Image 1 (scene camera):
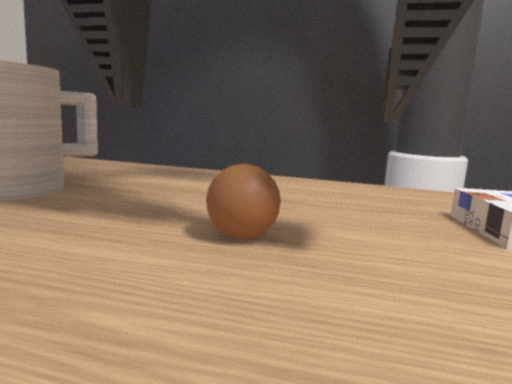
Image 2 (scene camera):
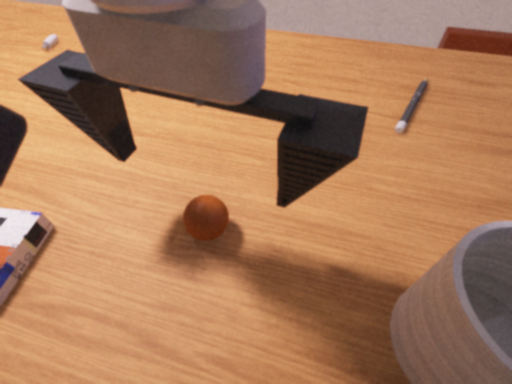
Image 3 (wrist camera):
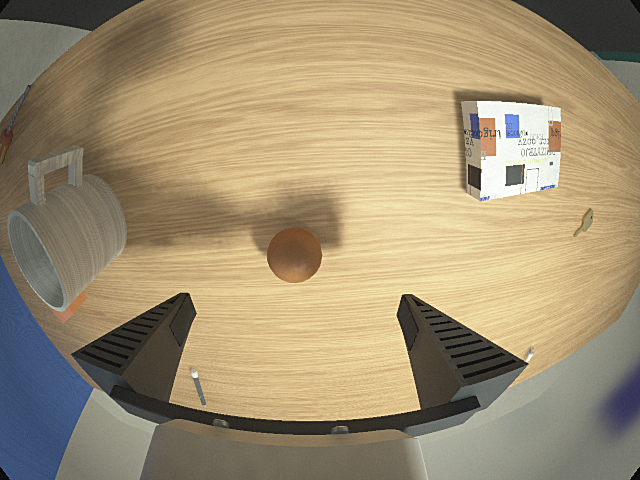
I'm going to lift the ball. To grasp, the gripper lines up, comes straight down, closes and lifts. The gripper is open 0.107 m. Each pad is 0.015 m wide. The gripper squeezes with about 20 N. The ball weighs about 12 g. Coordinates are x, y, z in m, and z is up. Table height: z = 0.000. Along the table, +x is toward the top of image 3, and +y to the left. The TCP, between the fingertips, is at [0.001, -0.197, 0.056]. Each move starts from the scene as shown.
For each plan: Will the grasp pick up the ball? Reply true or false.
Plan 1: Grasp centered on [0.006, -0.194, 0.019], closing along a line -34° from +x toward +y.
true
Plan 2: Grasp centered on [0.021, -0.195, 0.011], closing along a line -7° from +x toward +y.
true
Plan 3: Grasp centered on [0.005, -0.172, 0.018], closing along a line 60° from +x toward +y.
false
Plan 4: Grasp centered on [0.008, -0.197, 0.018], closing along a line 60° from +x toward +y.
true
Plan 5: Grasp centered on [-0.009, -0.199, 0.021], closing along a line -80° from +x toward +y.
false
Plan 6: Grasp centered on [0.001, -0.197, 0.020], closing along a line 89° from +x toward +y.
true
